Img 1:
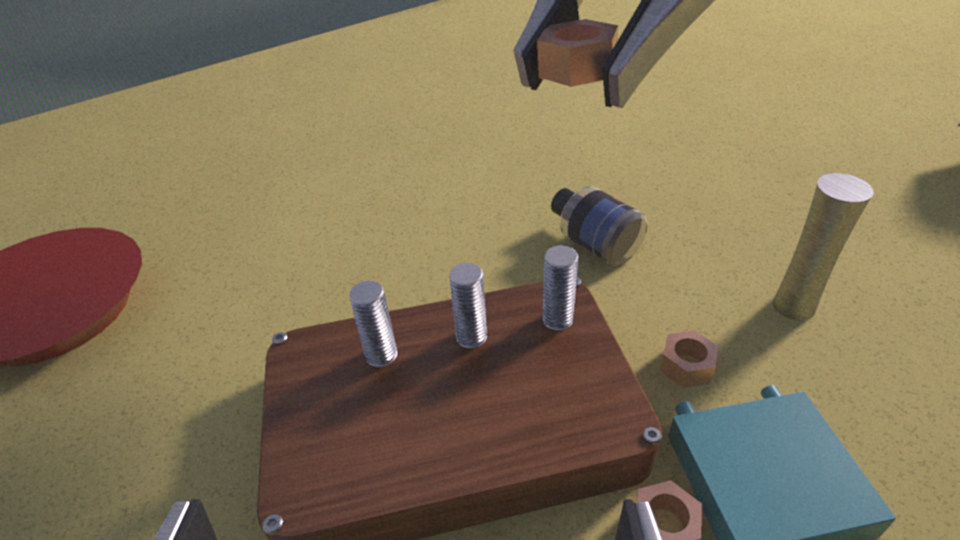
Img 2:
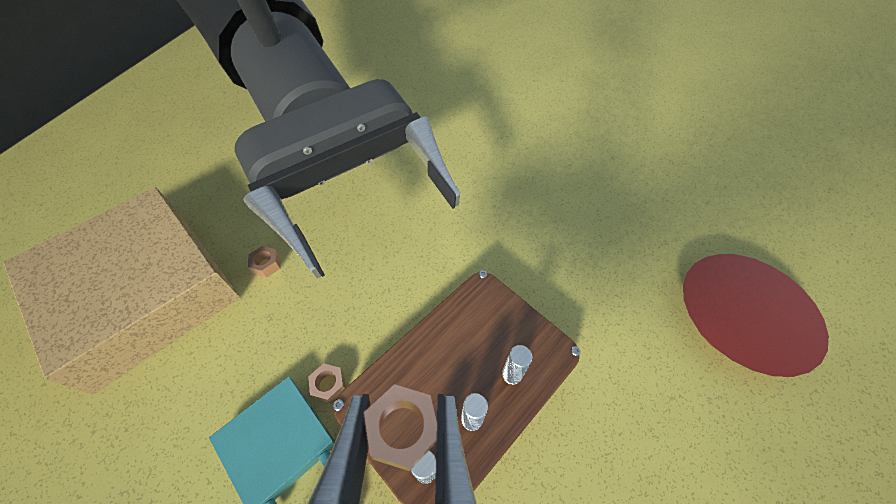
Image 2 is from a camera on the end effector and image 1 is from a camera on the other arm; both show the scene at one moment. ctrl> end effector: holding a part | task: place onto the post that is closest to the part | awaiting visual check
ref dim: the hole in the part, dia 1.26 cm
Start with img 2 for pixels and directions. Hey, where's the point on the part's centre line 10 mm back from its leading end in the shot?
(401, 424)
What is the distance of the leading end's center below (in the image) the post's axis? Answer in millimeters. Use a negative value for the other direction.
-2.4
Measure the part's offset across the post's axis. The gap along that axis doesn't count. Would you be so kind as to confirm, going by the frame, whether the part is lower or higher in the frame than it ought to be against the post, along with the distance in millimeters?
Higher, 2.4 mm
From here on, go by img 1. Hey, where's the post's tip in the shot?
(561, 255)
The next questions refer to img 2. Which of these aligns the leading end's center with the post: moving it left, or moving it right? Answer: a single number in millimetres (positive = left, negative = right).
-3.0
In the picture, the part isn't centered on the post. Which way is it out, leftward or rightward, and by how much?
Leftward, 3.0 mm
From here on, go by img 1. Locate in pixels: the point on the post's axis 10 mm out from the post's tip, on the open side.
(562, 233)
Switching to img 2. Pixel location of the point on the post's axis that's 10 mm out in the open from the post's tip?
(421, 461)
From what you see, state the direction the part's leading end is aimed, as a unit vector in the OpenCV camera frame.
[-0.09, 0.56, 0.82]
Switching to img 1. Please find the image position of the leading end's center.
(578, 71)
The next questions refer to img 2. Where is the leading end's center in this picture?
(402, 430)
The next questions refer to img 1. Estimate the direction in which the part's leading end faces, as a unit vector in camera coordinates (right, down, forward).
[0.11, 0.77, 0.63]
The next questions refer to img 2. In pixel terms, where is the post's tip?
(422, 463)
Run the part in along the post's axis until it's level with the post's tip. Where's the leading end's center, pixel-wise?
(416, 457)
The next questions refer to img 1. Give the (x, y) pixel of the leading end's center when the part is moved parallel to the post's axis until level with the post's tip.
(566, 262)
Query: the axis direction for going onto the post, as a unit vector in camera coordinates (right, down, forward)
[0.04, 0.74, 0.67]
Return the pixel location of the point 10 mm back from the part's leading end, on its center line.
(578, 33)
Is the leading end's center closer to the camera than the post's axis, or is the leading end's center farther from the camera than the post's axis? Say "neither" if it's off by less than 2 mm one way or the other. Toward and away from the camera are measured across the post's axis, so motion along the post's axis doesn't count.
Closer
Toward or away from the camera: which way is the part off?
Toward the camera
